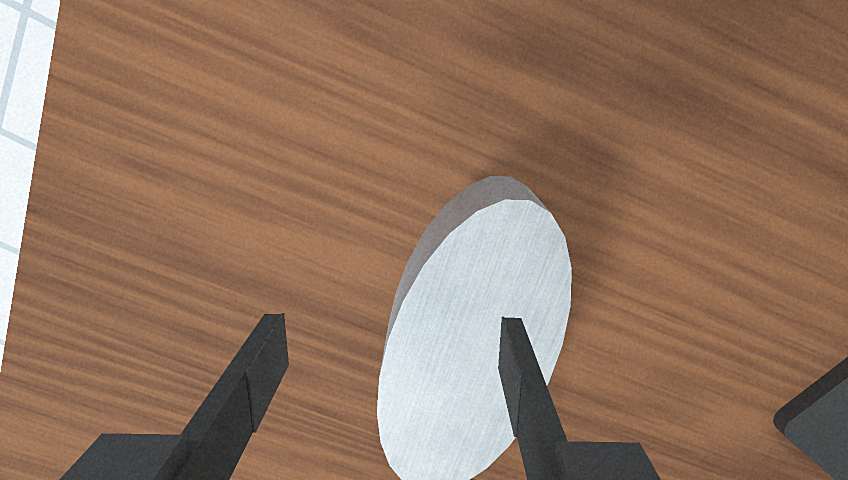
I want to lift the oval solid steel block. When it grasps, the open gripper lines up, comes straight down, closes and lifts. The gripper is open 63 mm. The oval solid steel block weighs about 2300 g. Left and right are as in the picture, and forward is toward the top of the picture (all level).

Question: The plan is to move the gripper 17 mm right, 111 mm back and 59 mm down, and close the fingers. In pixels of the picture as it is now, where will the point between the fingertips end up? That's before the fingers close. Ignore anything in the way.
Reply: [442, 479]

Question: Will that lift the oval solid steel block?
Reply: No.

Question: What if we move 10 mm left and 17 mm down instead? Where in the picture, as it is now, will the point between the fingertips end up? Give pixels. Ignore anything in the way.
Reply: [367, 314]

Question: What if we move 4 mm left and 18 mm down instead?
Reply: [385, 313]

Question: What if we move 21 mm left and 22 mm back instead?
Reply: [328, 401]

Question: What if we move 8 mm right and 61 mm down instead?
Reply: [423, 264]

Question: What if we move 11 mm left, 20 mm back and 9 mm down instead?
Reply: [361, 380]

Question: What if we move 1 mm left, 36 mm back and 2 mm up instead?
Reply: [392, 444]

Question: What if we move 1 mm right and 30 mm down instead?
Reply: [402, 297]
